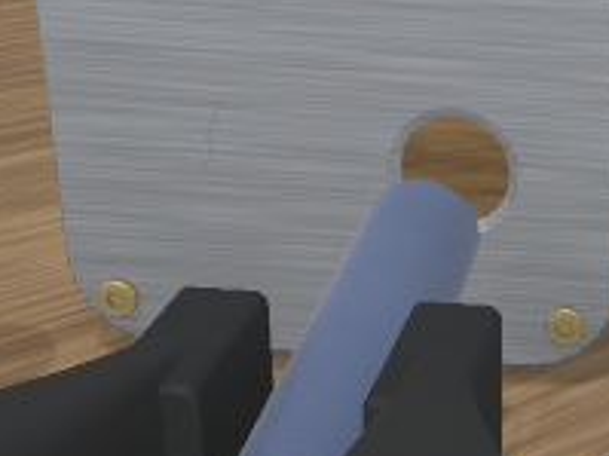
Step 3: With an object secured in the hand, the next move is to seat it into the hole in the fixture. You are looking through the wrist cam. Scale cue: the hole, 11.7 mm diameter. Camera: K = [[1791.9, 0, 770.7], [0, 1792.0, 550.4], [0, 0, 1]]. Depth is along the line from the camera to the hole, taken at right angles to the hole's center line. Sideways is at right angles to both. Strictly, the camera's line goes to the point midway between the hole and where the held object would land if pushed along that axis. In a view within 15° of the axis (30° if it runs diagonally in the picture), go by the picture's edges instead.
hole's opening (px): [454, 173]
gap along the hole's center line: 20 mm
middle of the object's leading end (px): [423, 233]
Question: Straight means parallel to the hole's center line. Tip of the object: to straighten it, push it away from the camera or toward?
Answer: Away
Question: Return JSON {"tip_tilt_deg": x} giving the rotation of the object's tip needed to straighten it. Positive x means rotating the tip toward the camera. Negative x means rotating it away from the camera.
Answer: {"tip_tilt_deg": -3.1}
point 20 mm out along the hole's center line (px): [422, 233]
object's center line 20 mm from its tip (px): [384, 320]
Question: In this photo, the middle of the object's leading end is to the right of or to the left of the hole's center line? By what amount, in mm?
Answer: 0 mm
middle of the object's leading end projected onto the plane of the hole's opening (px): [454, 173]
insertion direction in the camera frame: [0.00, -0.48, 0.88]
